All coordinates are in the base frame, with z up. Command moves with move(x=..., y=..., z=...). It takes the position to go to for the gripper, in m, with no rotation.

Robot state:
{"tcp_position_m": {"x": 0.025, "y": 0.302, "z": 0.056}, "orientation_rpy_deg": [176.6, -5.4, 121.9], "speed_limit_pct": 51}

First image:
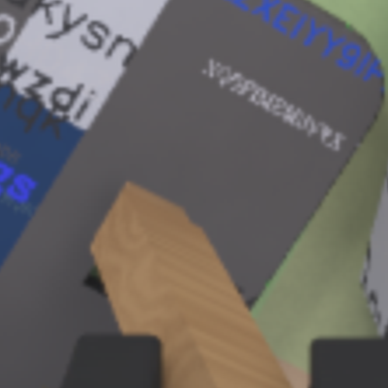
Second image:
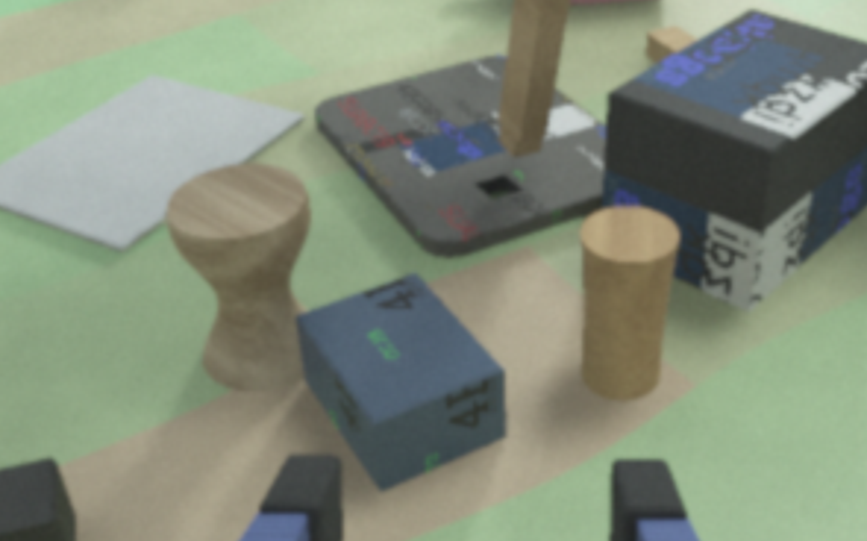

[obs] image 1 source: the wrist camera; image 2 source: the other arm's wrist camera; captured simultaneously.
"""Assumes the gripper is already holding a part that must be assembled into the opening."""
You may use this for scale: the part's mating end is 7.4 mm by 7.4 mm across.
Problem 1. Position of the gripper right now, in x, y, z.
{"x": 0.025, "y": 0.302, "z": 0.056}
